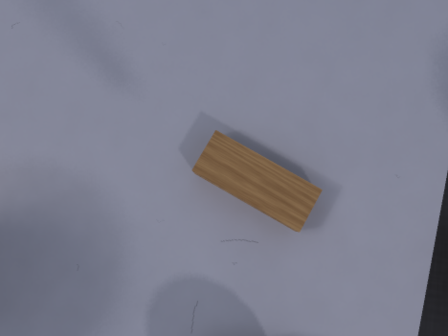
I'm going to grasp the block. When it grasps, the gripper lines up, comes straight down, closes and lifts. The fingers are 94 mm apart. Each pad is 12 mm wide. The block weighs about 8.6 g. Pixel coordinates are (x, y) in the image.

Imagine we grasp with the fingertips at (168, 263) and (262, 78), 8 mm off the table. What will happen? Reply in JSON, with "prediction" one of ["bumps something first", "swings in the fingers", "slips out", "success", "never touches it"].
{"prediction": "success"}
